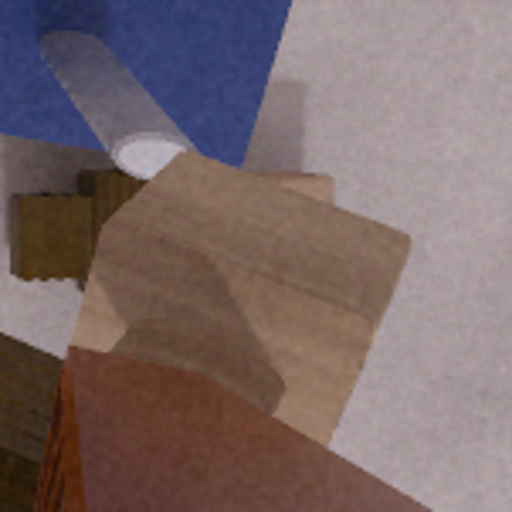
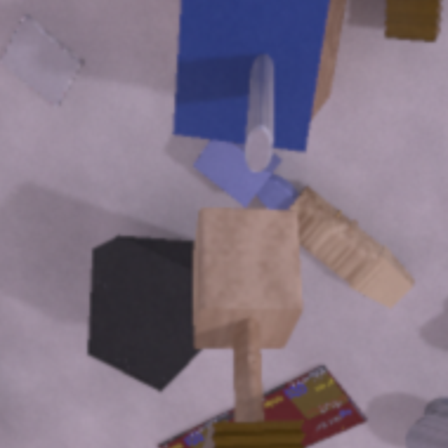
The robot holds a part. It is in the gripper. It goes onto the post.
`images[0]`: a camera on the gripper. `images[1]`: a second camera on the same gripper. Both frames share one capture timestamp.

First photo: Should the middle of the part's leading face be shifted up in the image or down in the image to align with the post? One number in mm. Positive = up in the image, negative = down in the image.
-2
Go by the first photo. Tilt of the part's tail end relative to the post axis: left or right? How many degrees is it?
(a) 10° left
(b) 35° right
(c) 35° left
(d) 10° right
c
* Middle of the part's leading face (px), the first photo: (267, 271)
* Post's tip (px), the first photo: (159, 159)
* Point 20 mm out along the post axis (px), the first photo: (212, 227)
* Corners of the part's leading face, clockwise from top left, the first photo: (179, 144), (417, 235), (351, 394), (133, 303)
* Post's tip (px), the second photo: (258, 150)
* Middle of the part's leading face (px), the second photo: (242, 235)
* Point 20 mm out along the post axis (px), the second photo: (256, 194)
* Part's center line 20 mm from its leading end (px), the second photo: (246, 342)
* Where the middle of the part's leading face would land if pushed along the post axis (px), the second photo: (248, 151)
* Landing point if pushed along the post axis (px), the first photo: (160, 140)
